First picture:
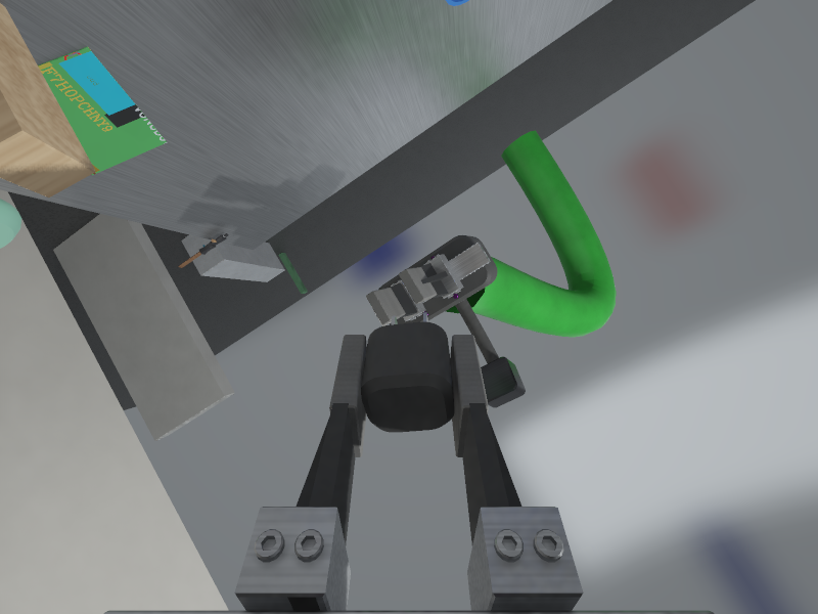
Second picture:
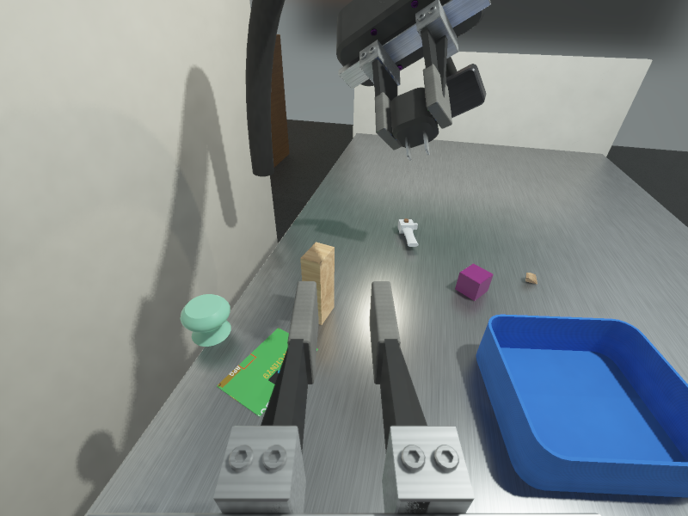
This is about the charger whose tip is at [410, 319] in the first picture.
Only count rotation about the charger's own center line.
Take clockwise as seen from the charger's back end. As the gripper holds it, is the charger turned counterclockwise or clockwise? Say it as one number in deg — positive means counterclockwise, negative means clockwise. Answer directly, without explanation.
9

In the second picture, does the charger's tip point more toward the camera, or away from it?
Toward
